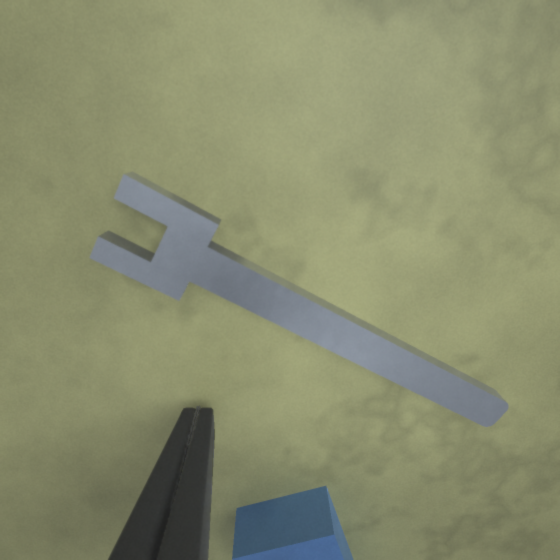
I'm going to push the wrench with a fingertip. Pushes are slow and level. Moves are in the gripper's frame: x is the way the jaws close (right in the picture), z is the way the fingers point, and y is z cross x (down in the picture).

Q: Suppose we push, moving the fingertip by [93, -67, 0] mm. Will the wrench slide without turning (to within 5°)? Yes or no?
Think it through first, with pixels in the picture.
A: The push goes from [199, 419] to [460, 258].
In the picture, it goes mostly right.
The center of mass is at [308, 315].
The push's line passes below the center of mass.
Pushing right, below the center of mass, turns it counterclockwise.
Answer: No

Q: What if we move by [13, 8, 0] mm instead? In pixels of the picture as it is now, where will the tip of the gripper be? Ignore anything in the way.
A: [233, 435]

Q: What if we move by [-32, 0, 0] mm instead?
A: [117, 420]
